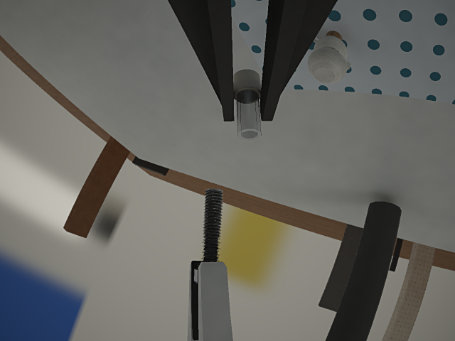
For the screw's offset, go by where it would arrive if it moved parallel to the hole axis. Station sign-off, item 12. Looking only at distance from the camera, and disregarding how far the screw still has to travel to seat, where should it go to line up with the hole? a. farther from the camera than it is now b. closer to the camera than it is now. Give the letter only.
a
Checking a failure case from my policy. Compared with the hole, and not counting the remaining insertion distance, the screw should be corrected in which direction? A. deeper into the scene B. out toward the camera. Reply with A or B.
A
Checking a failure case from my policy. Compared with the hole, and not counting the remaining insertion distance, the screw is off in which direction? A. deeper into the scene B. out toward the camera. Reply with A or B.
B
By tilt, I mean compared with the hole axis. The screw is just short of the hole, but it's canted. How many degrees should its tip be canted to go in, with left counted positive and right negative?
+3°
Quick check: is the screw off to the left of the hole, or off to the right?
It's off to the left.
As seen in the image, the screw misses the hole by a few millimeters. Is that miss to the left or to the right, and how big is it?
To the left, 12.6 mm
